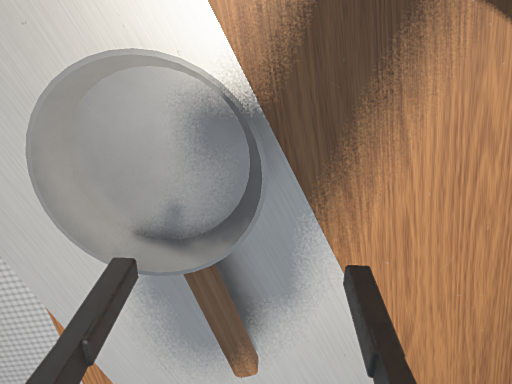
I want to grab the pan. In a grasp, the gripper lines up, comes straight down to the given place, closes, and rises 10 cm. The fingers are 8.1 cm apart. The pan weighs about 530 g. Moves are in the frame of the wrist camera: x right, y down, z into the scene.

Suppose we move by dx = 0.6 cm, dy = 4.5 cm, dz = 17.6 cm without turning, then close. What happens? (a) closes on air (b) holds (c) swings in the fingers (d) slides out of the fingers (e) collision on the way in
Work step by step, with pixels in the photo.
Open fingertips: (208, 280) and (304, 283)
Their height above the table: 0.9 cm
Way in: a finger hits the pan at (203, 292).
Answer: e

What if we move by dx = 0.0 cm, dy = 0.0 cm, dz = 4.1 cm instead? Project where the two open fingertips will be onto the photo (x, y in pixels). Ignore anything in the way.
(162, 252) and (324, 257)

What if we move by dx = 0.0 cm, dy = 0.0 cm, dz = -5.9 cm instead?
(64, 315) and (399, 328)

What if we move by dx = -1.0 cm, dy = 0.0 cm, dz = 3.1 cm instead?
(136, 255) and (307, 261)

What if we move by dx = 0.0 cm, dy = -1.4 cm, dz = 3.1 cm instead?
(157, 225) and (328, 230)

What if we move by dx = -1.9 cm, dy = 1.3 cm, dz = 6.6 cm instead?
(140, 268) and (283, 273)

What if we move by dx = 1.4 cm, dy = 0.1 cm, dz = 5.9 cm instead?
(196, 249) and (345, 254)

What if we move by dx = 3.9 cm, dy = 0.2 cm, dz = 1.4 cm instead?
(238, 265) and (428, 272)

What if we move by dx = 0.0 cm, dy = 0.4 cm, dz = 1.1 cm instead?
(145, 273) and (337, 279)
